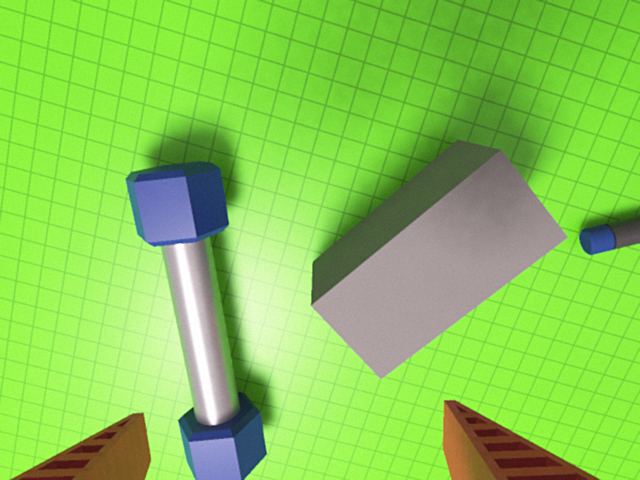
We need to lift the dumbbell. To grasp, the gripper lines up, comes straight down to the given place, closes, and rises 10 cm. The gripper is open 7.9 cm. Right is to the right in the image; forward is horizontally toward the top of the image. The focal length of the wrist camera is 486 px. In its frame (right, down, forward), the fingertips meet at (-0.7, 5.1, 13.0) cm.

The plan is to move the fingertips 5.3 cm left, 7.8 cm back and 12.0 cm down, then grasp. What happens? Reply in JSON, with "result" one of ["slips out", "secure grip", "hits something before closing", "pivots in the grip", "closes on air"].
{"result": "pivots in the grip"}

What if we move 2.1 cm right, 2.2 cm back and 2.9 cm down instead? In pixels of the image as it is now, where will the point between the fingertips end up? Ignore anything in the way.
(361, 430)

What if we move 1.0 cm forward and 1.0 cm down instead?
(296, 375)
